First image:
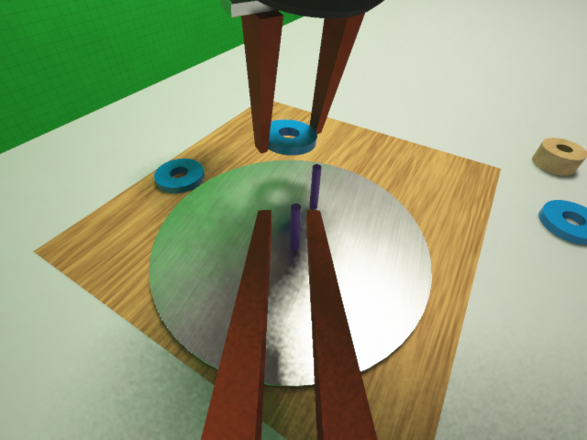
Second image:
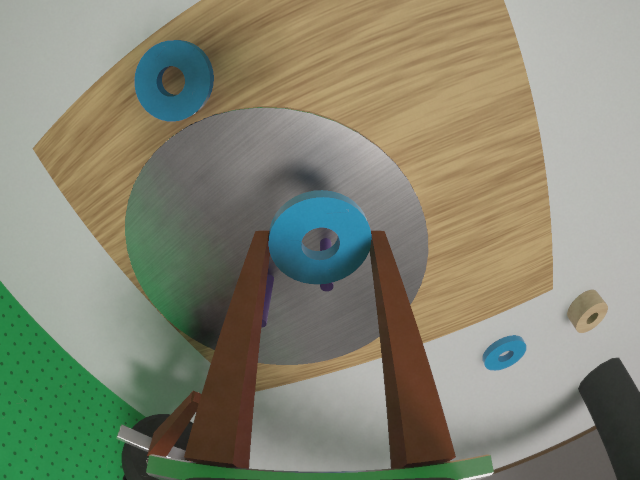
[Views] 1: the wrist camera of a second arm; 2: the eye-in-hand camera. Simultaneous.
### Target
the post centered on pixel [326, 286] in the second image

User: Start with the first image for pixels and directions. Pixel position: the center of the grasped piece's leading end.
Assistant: (288, 140)

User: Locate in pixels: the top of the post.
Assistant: (317, 166)

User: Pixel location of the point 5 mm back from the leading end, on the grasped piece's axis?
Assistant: (289, 134)

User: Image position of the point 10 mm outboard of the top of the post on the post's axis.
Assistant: (318, 154)

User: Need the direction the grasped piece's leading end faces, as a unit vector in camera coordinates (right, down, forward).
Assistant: [-0.08, 0.73, 0.68]

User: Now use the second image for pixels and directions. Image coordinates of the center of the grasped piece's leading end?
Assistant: (319, 235)

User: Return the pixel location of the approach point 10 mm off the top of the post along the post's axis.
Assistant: (327, 300)

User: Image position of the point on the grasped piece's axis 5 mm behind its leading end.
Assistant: (320, 242)

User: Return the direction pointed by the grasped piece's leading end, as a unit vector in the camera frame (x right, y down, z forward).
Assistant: [-0.09, -0.54, 0.84]

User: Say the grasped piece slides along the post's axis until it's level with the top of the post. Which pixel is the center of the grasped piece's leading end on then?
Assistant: (319, 229)

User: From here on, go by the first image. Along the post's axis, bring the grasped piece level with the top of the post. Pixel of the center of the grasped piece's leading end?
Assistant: (288, 146)

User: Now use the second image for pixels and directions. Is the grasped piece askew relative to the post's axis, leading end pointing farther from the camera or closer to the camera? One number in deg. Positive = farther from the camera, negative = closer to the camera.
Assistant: 0

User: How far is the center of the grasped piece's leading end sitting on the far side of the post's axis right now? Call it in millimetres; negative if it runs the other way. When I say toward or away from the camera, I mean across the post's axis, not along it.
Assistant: -32

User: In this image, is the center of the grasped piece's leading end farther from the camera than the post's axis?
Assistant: No

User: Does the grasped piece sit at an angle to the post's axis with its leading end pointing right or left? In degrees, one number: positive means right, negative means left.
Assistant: -5

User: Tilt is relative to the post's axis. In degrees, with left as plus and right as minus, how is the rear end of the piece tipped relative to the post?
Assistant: -5°
